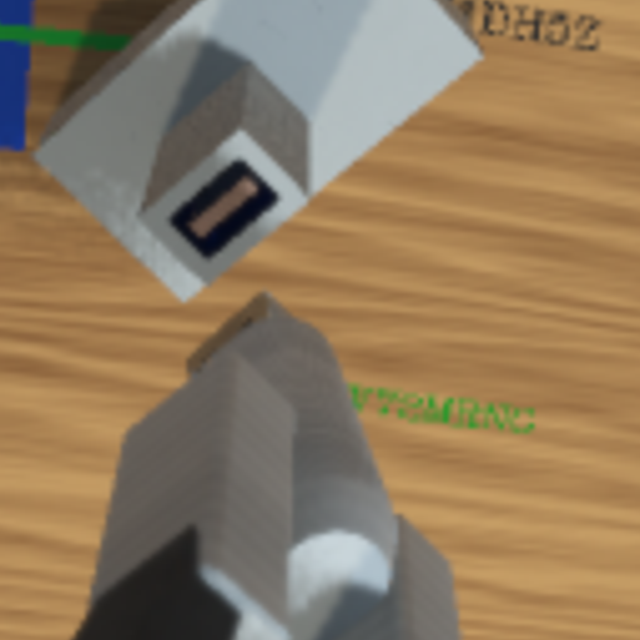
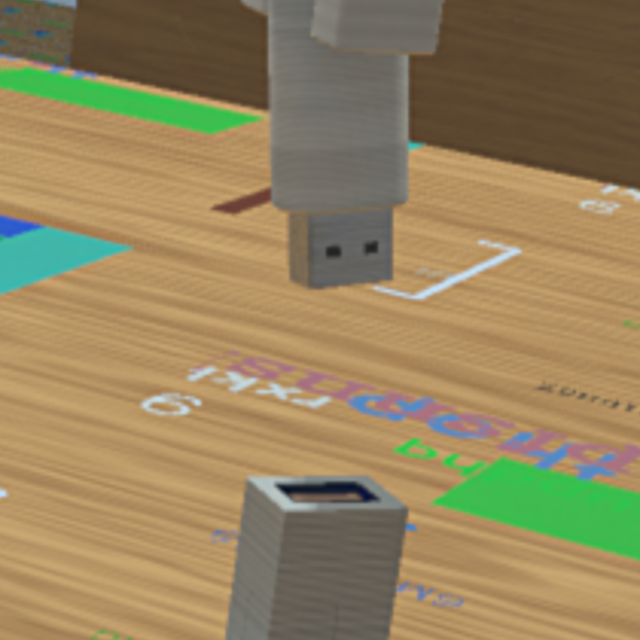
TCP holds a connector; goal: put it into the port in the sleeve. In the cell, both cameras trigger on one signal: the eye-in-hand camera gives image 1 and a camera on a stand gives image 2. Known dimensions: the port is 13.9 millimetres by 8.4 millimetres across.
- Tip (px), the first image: (244, 344)
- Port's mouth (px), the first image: (223, 209)
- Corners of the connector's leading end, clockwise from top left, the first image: (182, 359), (263, 287), (306, 328), (226, 398)
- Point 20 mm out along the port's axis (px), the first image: (214, 267)
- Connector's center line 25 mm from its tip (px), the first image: (272, 449)
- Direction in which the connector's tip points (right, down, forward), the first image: [-0.14, -0.53, 0.84]
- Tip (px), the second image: (341, 281)
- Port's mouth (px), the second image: (327, 492)
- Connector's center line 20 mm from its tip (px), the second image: (339, 140)
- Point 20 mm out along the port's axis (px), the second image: (346, 358)
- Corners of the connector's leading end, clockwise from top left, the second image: (287, 281), (371, 272), (395, 281), (310, 290)
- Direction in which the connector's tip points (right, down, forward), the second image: [0.03, 0.96, 0.26]
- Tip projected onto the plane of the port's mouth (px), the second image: (313, 475)
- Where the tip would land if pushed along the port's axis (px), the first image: (253, 250)
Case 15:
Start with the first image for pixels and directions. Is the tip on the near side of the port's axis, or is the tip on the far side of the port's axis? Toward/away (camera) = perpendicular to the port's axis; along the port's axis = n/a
Far side
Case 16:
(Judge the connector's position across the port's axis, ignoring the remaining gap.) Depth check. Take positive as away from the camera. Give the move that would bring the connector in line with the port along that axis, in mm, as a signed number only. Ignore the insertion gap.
-5.5
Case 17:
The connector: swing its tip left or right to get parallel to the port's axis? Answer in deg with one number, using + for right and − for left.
9
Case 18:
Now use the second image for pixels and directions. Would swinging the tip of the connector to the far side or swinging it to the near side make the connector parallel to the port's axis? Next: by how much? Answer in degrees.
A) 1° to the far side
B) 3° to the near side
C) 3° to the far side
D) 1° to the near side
C
